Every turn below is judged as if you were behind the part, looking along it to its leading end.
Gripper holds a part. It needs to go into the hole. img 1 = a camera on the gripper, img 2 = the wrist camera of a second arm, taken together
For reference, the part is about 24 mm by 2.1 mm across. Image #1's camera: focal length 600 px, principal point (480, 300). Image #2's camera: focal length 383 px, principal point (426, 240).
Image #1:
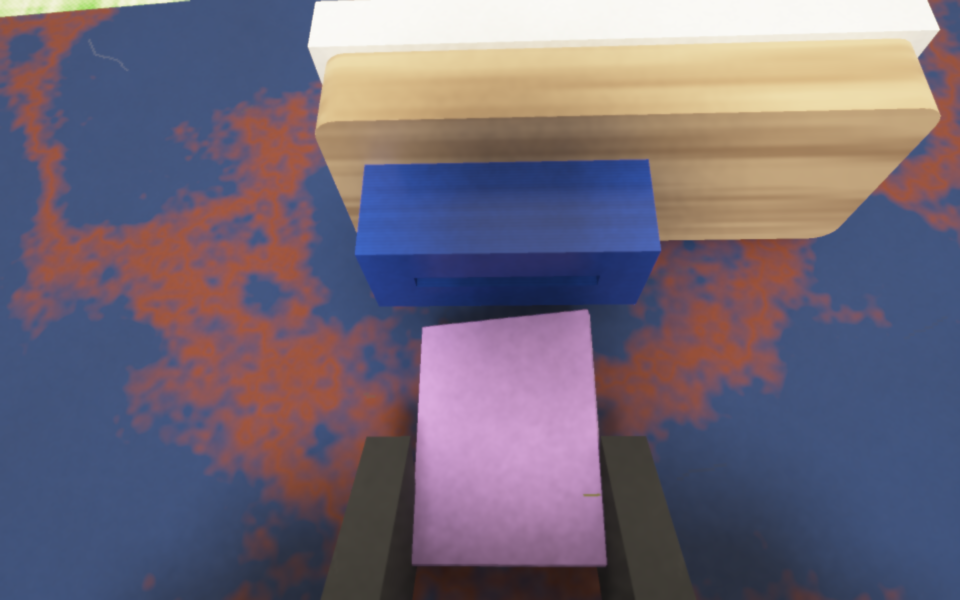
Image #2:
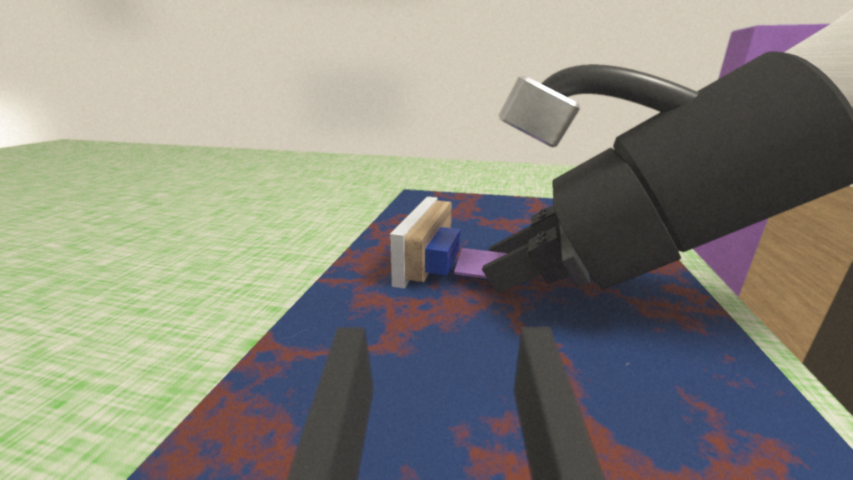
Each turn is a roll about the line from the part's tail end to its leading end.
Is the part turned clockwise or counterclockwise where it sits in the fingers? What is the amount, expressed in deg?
14° counterclockwise
